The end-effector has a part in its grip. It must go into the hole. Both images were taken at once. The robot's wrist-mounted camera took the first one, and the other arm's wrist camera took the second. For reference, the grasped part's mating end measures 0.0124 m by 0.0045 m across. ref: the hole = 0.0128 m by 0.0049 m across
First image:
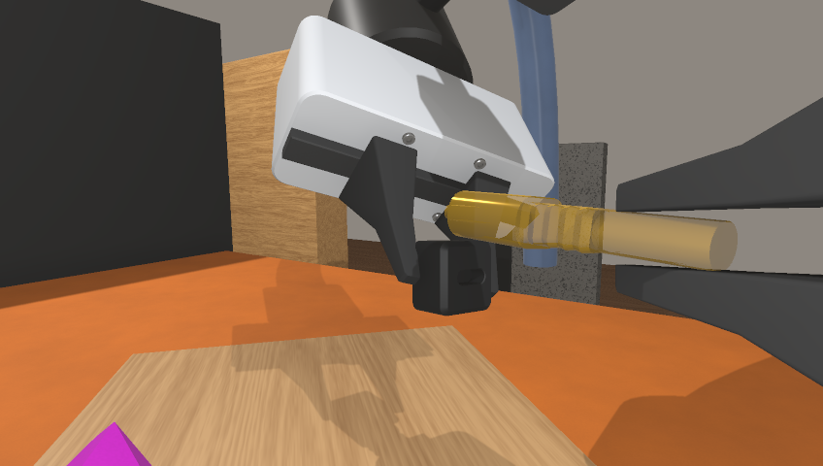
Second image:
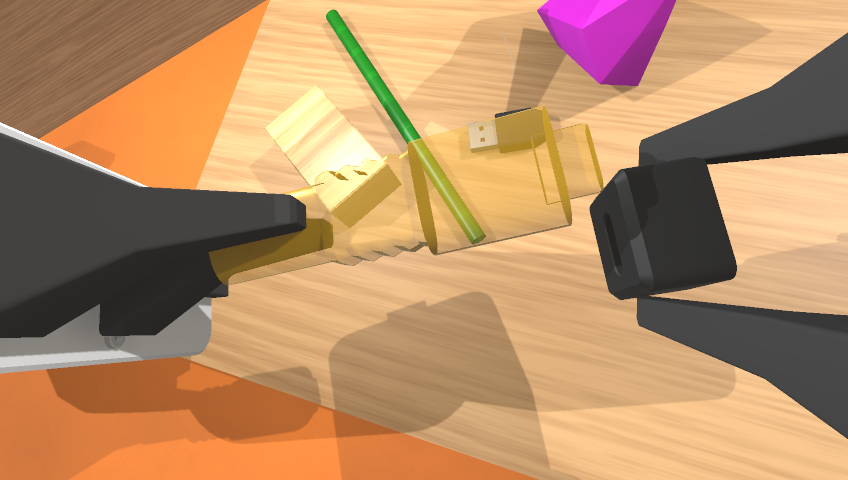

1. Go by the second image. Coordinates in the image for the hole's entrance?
[612, 243]
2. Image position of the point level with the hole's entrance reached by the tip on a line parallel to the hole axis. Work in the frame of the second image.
[630, 150]
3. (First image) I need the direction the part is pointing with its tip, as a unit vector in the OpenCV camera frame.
[-0.63, -0.13, 0.77]
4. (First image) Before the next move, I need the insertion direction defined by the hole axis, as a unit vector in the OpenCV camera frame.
[-0.62, 0.00, 0.79]
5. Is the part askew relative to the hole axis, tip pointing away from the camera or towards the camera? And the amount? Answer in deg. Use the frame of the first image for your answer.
Towards, 2°
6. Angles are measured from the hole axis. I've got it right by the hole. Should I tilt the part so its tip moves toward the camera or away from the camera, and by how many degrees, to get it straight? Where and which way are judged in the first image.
Tip away from the camera, 2°
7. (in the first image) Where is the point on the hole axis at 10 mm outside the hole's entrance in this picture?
[494, 279]
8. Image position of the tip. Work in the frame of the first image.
[458, 212]
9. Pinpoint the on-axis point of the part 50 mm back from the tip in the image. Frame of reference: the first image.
[616, 233]
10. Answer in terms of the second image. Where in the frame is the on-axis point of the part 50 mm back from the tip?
[321, 223]
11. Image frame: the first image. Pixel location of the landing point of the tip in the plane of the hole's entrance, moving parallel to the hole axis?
[445, 213]
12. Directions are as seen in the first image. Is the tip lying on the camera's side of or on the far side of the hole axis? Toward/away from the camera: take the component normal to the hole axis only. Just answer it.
Camera's side
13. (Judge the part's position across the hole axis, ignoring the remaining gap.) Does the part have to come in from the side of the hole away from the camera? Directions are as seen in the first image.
No
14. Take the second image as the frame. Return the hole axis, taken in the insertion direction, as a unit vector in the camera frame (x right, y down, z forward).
[0.98, -0.17, -0.07]
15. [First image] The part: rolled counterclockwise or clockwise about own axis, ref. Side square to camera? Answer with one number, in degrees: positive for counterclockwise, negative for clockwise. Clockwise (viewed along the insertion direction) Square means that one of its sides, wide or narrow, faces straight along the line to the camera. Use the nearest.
3
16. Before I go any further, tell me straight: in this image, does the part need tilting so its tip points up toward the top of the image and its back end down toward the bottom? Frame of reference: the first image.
No
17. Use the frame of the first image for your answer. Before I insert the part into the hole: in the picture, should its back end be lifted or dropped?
Lifted
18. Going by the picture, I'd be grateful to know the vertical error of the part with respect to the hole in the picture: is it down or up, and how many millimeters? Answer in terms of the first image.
Up, 20 mm
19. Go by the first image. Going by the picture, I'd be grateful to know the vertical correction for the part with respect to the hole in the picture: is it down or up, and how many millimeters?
Down, 20 mm
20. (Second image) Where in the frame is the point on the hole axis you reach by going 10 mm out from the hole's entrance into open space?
[563, 252]
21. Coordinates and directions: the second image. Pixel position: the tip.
[594, 156]
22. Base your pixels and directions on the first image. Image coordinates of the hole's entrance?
[471, 277]
